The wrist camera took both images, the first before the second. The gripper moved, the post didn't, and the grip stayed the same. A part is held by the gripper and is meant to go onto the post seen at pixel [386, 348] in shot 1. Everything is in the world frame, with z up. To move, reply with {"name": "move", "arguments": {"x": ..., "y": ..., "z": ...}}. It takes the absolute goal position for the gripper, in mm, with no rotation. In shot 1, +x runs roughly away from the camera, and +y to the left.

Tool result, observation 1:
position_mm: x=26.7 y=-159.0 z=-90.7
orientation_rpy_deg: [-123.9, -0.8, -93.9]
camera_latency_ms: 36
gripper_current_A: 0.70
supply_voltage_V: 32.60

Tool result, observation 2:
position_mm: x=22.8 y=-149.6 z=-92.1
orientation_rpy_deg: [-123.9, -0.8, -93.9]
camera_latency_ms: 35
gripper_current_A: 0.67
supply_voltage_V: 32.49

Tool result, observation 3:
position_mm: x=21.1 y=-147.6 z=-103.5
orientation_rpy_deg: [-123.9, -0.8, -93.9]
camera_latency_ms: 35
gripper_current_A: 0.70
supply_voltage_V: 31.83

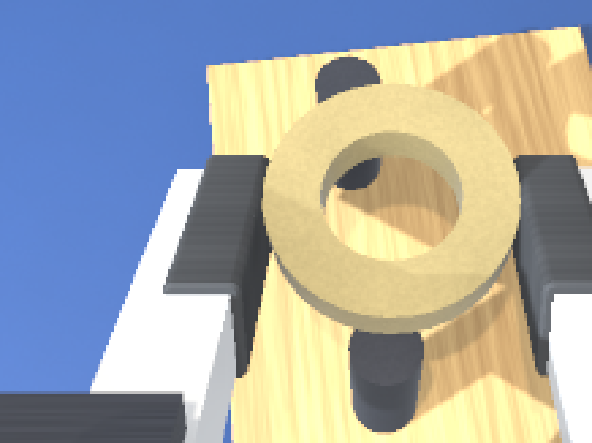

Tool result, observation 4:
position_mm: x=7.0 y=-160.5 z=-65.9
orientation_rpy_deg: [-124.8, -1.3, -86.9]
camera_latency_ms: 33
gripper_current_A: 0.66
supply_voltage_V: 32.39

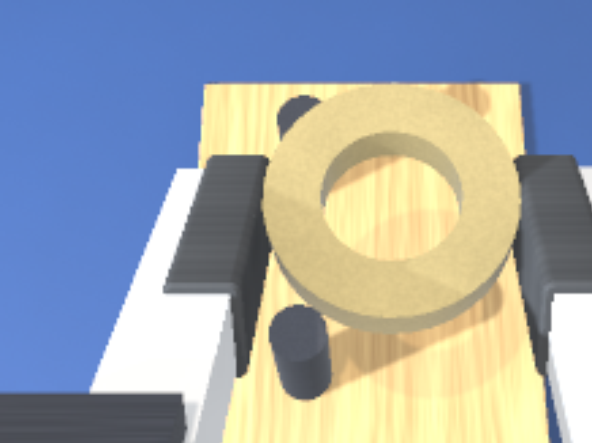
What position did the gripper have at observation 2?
x=22.8 y=-149.6 z=-92.1
